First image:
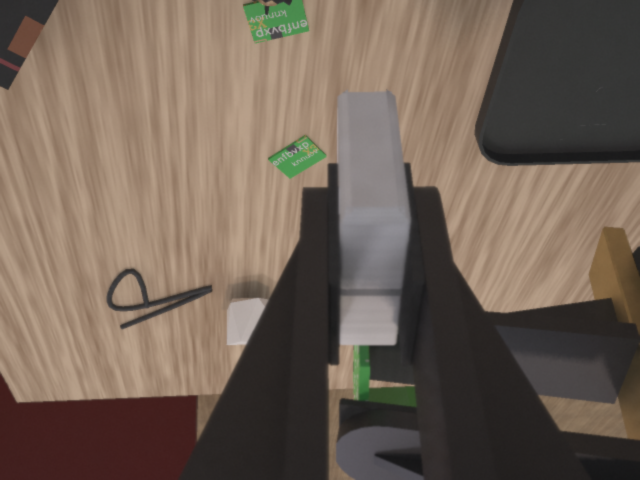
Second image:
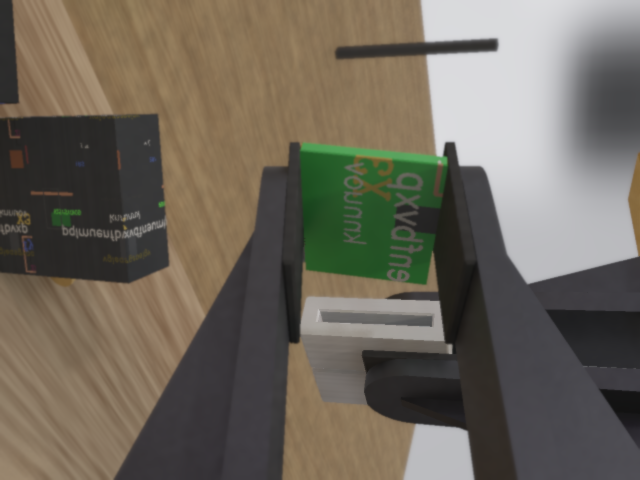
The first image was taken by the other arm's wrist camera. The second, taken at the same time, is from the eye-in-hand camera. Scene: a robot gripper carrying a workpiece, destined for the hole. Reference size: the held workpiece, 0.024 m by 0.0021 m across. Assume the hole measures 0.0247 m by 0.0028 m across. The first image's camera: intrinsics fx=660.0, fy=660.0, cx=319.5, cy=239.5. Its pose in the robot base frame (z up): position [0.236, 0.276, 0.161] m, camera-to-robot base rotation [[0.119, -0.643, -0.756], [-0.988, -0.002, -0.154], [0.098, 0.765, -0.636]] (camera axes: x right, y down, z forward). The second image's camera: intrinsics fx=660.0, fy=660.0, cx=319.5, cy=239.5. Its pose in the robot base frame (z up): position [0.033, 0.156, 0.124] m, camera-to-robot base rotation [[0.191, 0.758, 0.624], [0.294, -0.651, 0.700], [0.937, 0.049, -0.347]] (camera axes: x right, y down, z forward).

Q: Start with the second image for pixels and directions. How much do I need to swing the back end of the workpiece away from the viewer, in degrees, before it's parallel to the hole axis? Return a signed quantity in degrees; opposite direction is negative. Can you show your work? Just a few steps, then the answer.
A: Leading end at (366, 274)
30 mm back along its center line: (372, 162)
If it were straight, that would be at (344, 160)
The difference has a component of 5.0 px toward the viewer
At about 4.0 px/mm, that's 5.0 / 4.0 = 1.2 mm
Its back end leans asin(1.2 / 30) = 2° that way, so its leading end points away from the viewer
Answer: 2
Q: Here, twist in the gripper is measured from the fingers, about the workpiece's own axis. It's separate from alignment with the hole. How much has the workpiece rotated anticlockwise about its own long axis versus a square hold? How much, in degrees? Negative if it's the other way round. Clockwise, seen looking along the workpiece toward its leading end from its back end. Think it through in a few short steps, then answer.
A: Across its leading end, its midline runs from (306, 266) to (426, 281)
Square in the fingers, that would run from (305, 274) to (426, 274)
So it's rolled about 9° clockwise
Answer: -9
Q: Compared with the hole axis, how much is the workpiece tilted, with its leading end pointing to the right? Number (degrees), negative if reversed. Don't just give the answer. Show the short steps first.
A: Leading end at (366, 274)
30 mm back along its center line: (372, 162)
If it were straight, that would be at (344, 160)
The difference has a component of 27.2 px to the right
At about 6.08 px/mm, that's 27.2 / 6.08 = 4.5 mm
Its back end leans asin(4.5 / 30) = 9° that way, so its leading end points to the left
Answer: -9
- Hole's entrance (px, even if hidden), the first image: (364, 275)
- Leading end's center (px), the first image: (362, 322)
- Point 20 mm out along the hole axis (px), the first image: (361, 335)
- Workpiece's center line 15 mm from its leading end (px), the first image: (360, 370)
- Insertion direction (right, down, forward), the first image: [-0.02, -0.69, -0.73]
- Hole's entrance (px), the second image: (374, 317)
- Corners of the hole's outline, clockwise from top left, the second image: (319, 310), (432, 314), (431, 325), (317, 320)
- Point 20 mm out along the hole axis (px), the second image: (363, 258)
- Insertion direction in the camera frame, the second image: [0.17, 0.66, 0.73]
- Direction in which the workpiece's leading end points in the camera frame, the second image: [0.02, 0.65, 0.76]
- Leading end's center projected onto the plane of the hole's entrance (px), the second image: (374, 318)
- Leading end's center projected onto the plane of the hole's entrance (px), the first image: (364, 275)
